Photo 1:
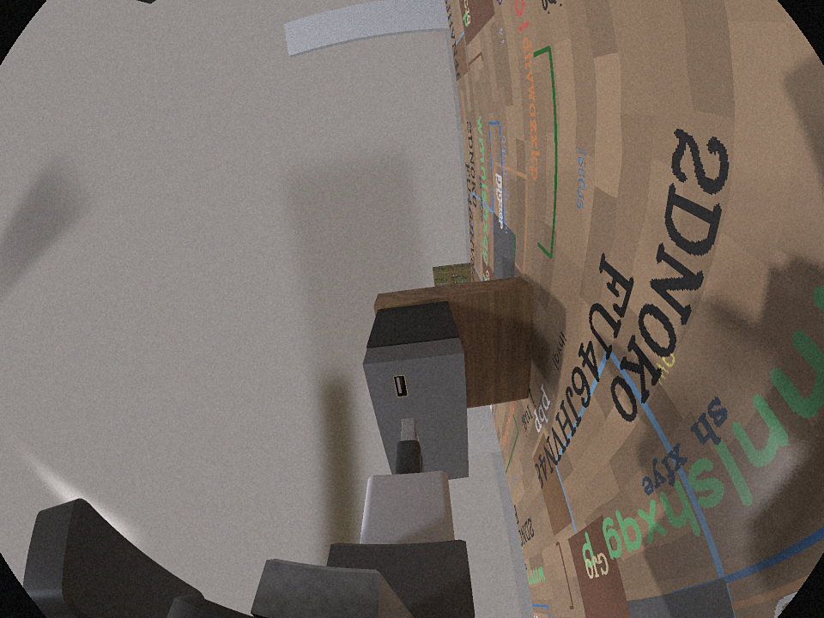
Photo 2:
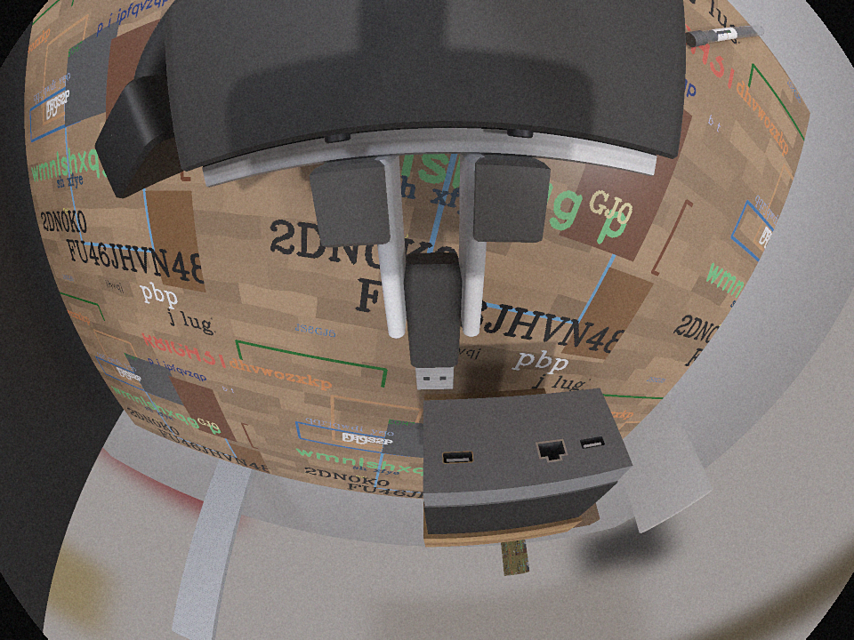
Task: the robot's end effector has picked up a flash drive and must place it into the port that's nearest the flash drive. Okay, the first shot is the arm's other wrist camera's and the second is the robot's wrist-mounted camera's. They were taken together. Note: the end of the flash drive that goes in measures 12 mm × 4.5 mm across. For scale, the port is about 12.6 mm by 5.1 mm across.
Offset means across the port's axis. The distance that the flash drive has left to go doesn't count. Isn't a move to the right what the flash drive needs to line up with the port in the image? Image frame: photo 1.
No

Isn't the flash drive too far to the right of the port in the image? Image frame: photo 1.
Yes

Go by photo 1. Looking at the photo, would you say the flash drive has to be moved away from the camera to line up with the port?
Yes

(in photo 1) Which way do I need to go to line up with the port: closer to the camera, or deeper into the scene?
Deeper into the scene.
